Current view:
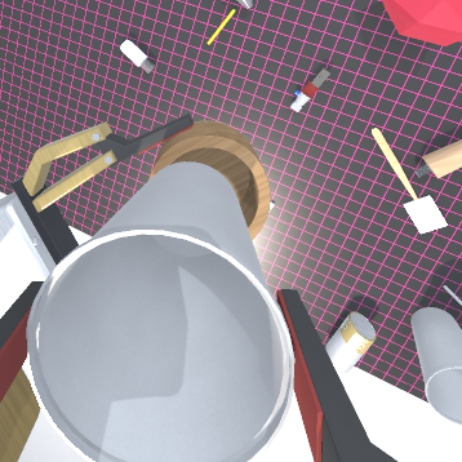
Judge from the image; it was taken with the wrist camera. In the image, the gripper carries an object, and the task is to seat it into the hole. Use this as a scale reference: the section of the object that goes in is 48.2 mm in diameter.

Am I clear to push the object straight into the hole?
No. Tilt the object's tail end 5.1° to the right, pivoting on its tip. Move the object 9 mm to the right. Then slide it straight in.
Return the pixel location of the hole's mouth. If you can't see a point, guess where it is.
(208, 197)
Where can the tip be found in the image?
(189, 209)
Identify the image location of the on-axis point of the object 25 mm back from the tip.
(182, 241)
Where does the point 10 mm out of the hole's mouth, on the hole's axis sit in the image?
(208, 207)
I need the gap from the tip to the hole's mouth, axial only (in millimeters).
10 mm
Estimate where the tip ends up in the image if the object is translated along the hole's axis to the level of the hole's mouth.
(190, 200)
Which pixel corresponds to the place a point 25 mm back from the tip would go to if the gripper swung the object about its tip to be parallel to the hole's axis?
(187, 240)
